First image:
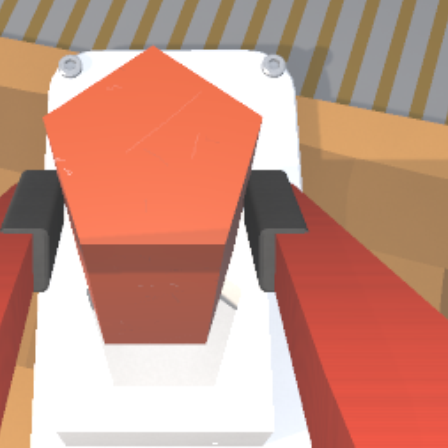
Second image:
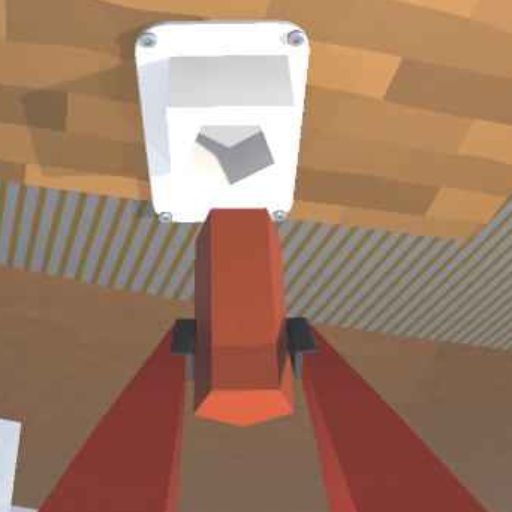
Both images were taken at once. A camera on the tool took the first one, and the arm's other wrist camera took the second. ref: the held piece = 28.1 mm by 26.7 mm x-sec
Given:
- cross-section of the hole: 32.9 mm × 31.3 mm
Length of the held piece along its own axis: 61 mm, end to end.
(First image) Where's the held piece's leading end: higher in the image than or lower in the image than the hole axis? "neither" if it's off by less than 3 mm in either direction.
neither
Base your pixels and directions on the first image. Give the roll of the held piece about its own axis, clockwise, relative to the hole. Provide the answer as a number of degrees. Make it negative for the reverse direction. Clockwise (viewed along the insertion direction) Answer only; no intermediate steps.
0
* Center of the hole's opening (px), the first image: (164, 315)
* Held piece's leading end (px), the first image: (155, 274)
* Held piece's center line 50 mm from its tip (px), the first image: (153, 180)
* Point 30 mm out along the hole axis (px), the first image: (164, 279)
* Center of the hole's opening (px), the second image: (230, 153)
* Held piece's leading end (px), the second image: (238, 231)
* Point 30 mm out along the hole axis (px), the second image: (232, 218)
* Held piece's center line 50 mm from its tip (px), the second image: (243, 371)
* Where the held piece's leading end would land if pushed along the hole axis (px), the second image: (235, 152)
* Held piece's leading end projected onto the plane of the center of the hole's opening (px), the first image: (156, 319)
